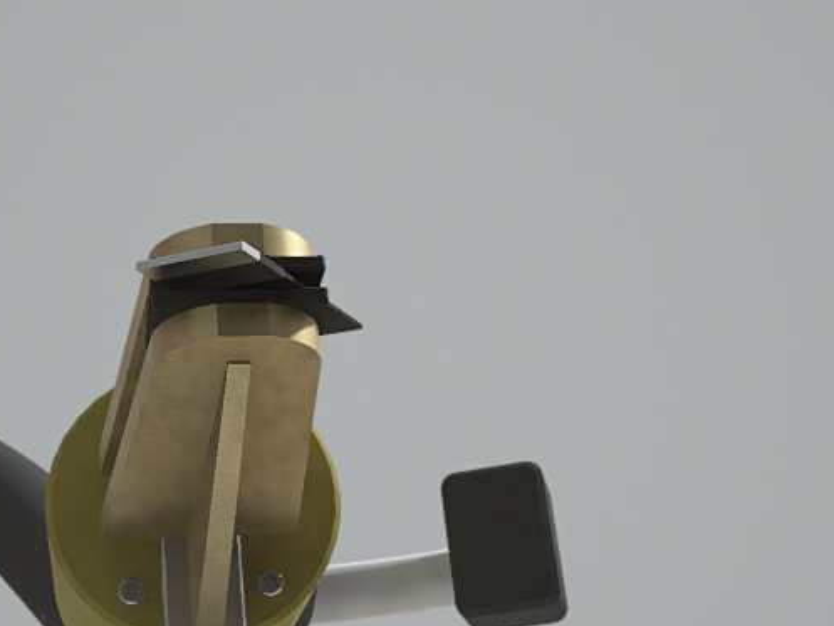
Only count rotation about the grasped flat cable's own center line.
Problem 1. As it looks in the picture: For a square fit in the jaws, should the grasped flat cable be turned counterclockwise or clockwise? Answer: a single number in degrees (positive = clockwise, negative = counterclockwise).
-7
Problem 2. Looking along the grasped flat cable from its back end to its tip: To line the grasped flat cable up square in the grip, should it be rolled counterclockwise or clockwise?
clockwise
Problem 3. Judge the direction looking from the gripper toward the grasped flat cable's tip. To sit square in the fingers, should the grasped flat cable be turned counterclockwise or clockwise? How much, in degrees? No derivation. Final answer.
7° clockwise
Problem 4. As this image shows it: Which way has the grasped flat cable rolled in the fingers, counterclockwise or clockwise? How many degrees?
7° clockwise
